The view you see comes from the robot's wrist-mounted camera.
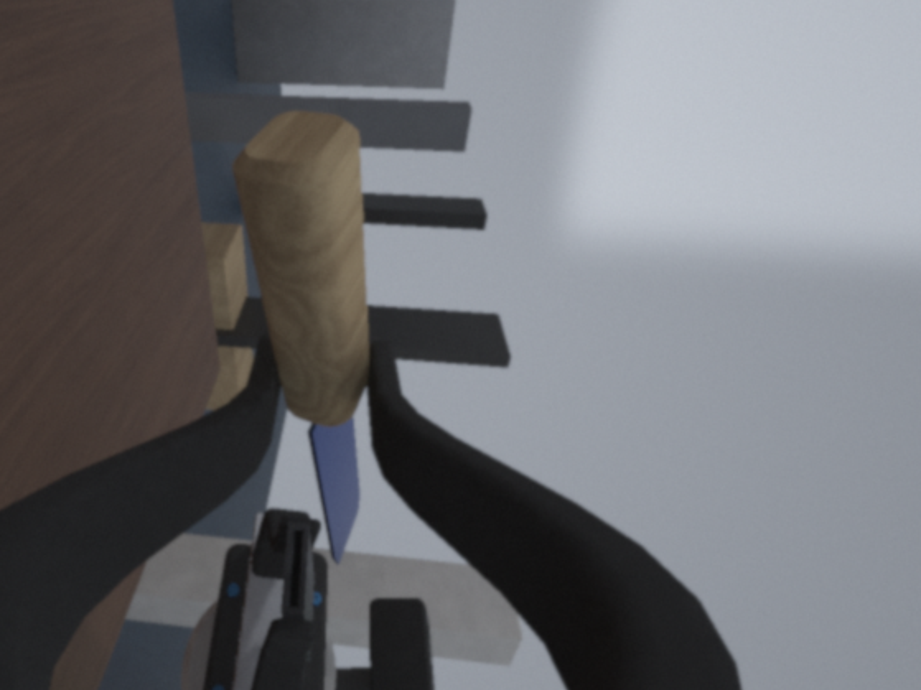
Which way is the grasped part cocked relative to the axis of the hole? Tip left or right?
right
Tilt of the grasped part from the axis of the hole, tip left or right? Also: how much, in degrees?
right, 4°
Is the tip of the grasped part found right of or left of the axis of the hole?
right
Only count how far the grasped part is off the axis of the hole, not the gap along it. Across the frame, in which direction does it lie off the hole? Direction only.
right
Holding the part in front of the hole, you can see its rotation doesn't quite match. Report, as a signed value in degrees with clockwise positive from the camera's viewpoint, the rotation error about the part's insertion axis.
+20 degrees
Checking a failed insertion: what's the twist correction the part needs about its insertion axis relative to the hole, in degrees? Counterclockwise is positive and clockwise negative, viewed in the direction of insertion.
20°
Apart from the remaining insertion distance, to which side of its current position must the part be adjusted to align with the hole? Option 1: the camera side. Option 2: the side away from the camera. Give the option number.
1
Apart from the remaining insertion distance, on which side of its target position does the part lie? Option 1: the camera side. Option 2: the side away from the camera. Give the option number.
2
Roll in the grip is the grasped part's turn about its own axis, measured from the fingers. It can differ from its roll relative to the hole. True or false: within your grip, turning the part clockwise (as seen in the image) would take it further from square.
True
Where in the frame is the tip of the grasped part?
(348, 537)
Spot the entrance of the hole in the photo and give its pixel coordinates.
(295, 565)
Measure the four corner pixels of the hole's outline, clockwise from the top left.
(294, 529), (302, 529), (297, 605), (288, 605)
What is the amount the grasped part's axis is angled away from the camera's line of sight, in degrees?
22°
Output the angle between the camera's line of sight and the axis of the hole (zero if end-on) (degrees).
20°
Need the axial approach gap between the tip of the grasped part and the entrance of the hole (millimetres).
6.2 mm
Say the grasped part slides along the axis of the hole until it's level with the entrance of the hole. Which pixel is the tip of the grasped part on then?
(347, 546)
